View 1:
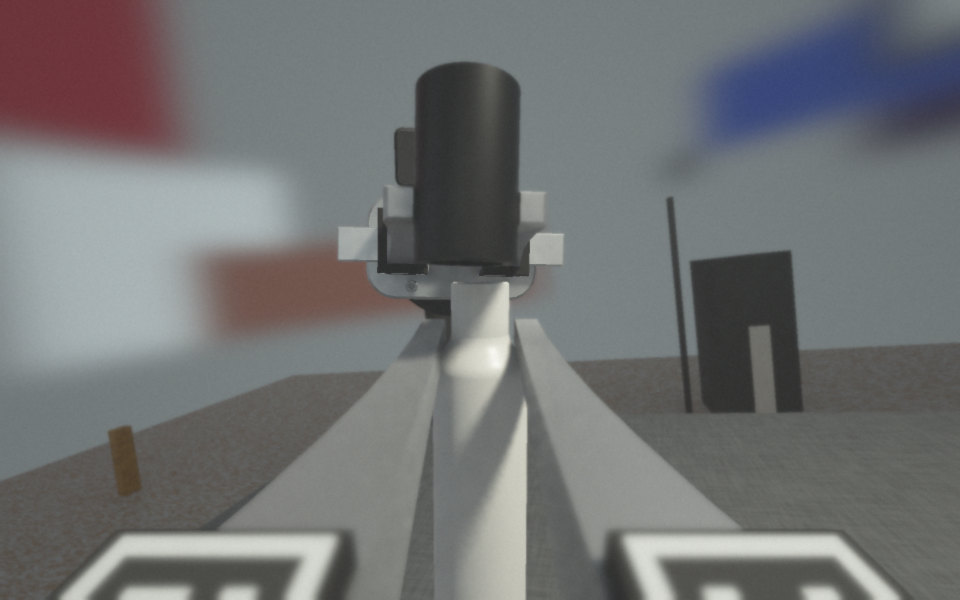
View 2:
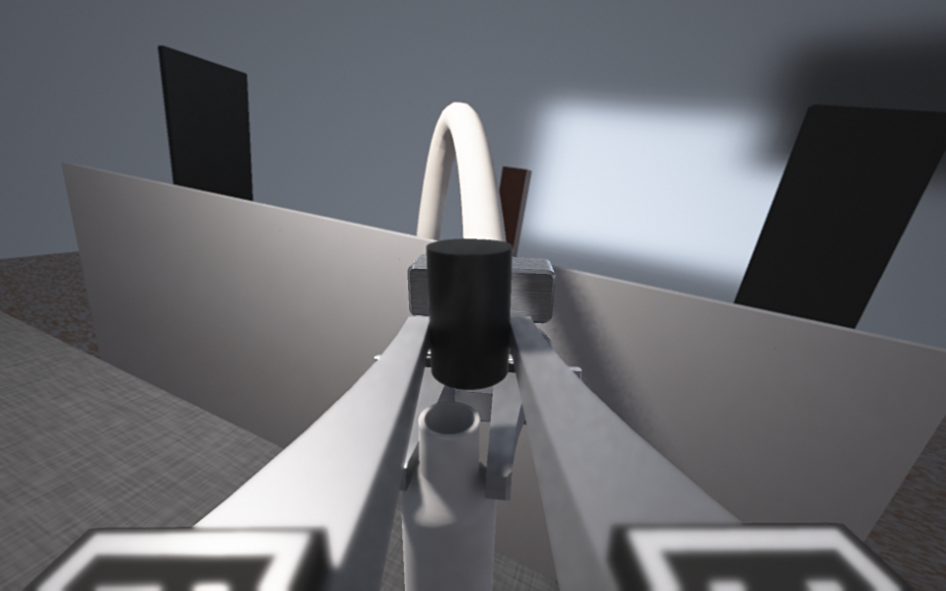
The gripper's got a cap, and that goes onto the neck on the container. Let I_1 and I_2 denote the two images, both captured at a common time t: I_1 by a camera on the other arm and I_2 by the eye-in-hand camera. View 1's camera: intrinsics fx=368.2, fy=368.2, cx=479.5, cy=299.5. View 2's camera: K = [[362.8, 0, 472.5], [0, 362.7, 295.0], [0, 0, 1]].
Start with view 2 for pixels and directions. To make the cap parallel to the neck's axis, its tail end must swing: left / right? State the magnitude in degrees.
Right, 1 deg
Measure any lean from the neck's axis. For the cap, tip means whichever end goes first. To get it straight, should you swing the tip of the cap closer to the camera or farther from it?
closer
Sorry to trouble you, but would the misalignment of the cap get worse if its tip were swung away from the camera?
Yes
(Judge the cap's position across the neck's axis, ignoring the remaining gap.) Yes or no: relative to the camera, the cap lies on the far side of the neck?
Yes
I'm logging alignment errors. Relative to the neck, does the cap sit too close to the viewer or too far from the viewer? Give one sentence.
It sits too far from the viewer.
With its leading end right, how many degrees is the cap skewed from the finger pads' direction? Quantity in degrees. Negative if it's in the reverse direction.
0
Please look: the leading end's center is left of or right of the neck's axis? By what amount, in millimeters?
Right, 4.6 mm
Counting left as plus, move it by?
4.6 mm
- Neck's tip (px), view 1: [480, 282]
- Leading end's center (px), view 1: [465, 263]
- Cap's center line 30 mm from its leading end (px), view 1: [468, 103]
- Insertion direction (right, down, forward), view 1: [0.00, 1.00, 0.06]
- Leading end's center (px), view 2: [469, 369]
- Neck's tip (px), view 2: [449, 418]
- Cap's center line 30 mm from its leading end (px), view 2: [469, 253]
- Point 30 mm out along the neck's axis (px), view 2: [450, 285]
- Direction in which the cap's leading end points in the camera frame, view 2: [0.00, 0.95, 0.32]
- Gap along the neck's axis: 3.8 mm
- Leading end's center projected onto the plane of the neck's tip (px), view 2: [469, 382]
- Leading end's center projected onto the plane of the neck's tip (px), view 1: [465, 283]
